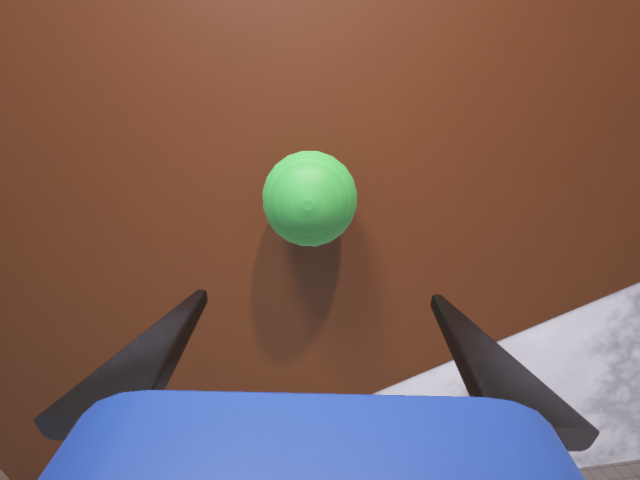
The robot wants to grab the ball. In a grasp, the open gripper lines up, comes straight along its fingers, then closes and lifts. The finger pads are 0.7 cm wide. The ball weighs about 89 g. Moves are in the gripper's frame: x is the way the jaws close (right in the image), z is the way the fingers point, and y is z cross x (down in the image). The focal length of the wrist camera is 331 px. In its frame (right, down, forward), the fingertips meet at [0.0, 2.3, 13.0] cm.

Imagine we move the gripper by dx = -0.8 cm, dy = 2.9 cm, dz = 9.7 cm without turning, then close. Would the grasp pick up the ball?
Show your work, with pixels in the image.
Open fingertips: [245, 242] and [372, 245]
Their height above the table: 4.3 cm
Way in: clear.
The fingers overlap it by 0.6 cm from their tips.
They meet a corner or a slope.
That's too steep for friction to hold.
Answer: No.

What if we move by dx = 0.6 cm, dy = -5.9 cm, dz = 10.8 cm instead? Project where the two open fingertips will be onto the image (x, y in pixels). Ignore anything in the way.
[258, 104] and [406, 107]

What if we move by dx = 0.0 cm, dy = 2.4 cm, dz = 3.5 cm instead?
[234, 291] and [403, 295]
